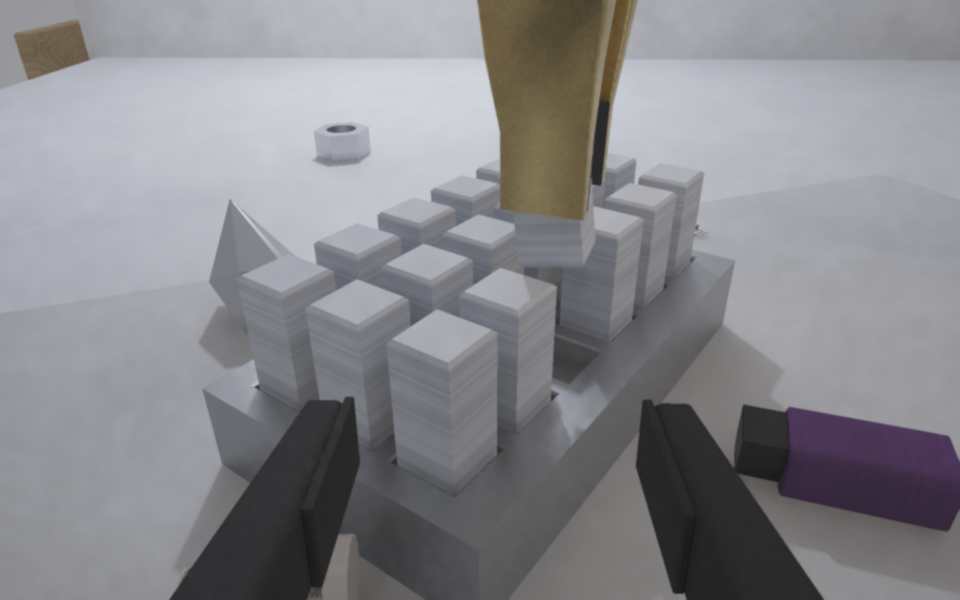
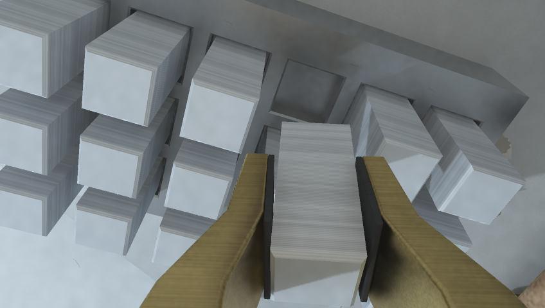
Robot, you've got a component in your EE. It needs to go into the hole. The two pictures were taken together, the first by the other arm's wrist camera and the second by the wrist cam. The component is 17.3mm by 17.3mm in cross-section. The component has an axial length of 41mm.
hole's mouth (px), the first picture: [555, 354]
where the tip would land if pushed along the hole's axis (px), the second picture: [308, 97]
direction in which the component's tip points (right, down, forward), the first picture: [0.14, 0.90, 0.42]
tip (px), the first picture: [558, 256]
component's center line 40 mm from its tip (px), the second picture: [314, 278]
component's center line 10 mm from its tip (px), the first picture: [555, 221]
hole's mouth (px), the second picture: [306, 95]
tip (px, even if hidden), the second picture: [313, 146]
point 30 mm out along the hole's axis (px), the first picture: [560, 264]
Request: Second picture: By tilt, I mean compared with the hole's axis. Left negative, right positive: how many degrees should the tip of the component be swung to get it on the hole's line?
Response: -3°
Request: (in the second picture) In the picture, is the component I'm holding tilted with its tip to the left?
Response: No
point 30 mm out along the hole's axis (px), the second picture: [310, 139]
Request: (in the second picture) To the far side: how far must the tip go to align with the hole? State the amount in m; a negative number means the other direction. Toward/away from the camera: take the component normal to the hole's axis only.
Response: -0.001
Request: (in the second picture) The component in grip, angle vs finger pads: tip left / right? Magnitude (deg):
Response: right, 2°
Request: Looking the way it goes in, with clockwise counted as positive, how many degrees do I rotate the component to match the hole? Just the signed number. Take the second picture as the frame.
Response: +17
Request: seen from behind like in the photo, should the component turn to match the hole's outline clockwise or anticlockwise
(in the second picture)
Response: clockwise
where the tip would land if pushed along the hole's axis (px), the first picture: [553, 355]
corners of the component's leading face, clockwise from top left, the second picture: [285, 122], [345, 125], [338, 168], [284, 166]
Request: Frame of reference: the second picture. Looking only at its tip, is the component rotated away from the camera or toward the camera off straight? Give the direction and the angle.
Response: Toward the camera, 8°
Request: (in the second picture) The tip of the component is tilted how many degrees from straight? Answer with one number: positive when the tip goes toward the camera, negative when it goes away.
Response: +8°
